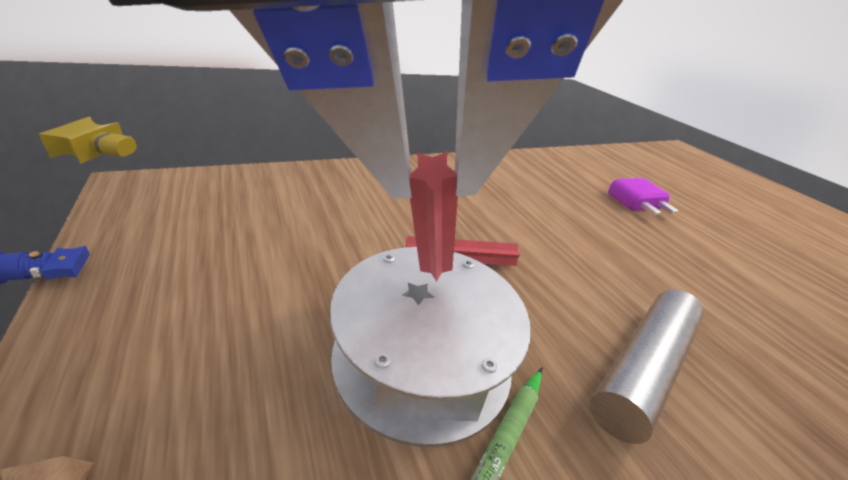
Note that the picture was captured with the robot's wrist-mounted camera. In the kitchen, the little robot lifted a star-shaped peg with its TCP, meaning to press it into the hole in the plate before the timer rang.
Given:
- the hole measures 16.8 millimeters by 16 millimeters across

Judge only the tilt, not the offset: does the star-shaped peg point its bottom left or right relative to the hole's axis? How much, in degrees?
5° right
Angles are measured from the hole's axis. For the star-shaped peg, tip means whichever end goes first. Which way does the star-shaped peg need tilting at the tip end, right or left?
Left
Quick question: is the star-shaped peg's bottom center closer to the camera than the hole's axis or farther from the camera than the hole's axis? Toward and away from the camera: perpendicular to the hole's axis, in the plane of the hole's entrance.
farther
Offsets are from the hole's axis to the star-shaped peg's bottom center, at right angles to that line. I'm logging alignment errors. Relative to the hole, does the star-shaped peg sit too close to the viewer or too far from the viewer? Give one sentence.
It sits too far from the viewer.
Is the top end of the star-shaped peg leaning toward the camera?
Yes
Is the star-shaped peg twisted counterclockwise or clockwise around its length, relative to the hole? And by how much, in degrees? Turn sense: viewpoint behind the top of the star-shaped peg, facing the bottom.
0°
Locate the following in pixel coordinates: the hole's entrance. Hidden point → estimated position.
[418, 292]
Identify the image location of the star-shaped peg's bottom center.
[436, 266]
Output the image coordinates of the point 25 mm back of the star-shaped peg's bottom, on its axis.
[435, 244]
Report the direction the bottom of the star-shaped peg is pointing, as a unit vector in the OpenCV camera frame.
[0.04, 0.43, 0.90]
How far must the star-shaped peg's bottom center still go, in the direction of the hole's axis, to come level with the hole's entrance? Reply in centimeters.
1.1 cm
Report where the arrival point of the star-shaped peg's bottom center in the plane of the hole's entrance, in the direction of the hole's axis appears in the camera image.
[433, 282]
